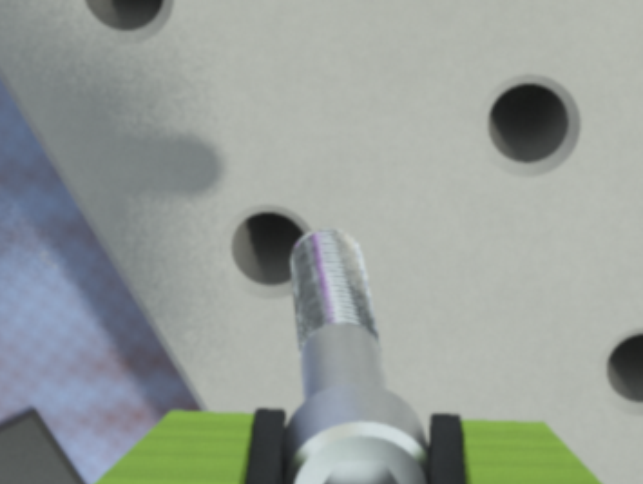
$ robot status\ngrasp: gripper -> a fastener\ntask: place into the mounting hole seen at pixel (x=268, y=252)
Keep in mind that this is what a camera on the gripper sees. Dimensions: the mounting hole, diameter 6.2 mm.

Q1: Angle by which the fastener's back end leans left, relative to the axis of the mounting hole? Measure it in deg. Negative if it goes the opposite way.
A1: -7
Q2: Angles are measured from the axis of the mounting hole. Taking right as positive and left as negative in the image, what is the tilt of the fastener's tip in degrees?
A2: -7°
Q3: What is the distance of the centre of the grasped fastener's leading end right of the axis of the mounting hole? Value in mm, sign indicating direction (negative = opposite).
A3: 4.2
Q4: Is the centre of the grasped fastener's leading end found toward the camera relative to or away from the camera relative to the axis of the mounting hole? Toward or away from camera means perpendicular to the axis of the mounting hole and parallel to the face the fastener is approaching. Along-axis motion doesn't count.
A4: Toward
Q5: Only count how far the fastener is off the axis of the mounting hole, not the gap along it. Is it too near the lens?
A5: Yes
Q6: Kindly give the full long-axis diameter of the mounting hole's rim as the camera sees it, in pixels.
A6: 78
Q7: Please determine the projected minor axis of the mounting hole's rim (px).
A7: 73
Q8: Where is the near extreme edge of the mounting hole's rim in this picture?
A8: (277, 216)
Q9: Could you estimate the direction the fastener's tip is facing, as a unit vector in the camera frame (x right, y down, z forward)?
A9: [-0.08, -0.48, 0.87]
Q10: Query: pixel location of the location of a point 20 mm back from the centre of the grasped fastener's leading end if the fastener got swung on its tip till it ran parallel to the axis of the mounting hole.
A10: (303, 378)
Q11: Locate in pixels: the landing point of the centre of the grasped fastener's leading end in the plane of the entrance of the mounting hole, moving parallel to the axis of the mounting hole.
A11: (342, 178)
